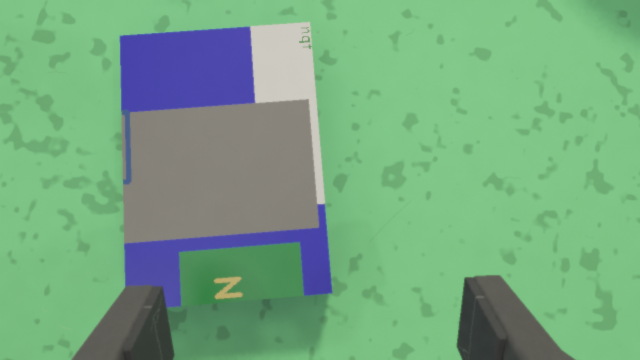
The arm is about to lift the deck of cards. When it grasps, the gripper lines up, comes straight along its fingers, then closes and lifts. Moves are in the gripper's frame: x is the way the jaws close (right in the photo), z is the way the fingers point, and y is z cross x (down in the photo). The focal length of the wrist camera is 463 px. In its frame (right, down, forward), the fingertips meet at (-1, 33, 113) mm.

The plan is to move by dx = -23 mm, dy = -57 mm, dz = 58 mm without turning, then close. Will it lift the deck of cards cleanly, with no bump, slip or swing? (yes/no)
no
